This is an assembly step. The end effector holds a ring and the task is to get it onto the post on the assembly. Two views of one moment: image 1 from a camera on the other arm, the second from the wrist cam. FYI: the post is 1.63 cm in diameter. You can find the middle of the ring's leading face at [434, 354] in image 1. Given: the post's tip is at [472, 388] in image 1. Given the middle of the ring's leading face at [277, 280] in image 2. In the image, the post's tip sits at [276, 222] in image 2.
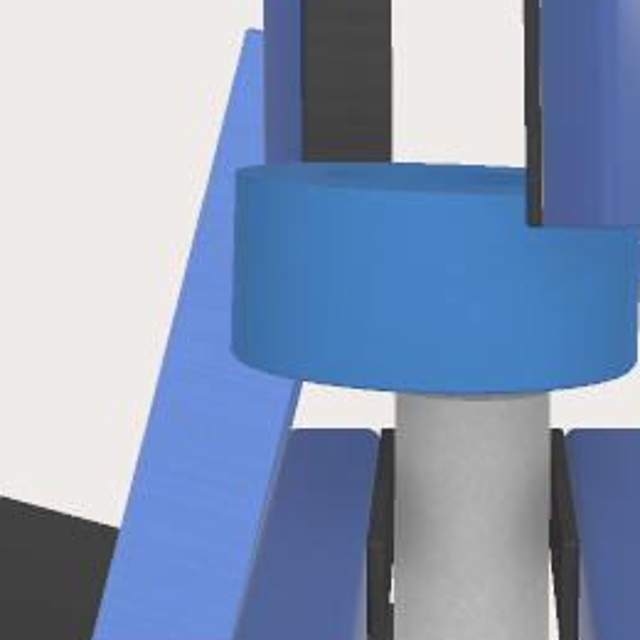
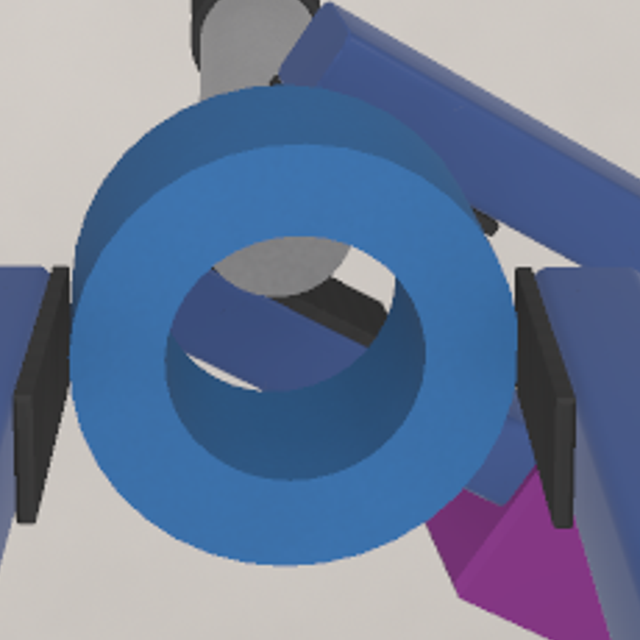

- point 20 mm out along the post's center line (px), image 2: [284, 300]
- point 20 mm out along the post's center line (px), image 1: [474, 197]
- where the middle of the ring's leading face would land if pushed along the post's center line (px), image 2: [276, 266]
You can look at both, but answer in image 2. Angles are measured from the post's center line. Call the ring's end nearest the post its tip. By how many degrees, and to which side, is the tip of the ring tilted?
3° to the left
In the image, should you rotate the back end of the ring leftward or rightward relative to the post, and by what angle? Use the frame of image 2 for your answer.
Leftward, 3°
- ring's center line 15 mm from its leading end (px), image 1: [439, 209]
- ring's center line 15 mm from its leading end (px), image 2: [292, 344]
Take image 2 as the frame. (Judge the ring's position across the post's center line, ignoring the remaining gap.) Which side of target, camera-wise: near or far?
Far.
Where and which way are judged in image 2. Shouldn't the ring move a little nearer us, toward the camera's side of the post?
Yes
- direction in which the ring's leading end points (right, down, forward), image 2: [-0.06, -0.19, 0.98]
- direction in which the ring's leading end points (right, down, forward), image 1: [-0.04, 1.00, 0.05]
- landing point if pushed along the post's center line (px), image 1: [433, 392]
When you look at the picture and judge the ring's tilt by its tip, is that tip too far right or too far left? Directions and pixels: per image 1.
The tip is too far left.
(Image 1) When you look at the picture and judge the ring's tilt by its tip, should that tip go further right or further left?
The tip should go further right.
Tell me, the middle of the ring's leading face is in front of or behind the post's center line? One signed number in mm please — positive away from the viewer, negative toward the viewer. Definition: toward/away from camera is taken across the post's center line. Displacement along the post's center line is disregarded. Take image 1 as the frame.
-3
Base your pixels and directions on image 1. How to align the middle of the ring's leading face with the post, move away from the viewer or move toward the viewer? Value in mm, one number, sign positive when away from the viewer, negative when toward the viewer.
3
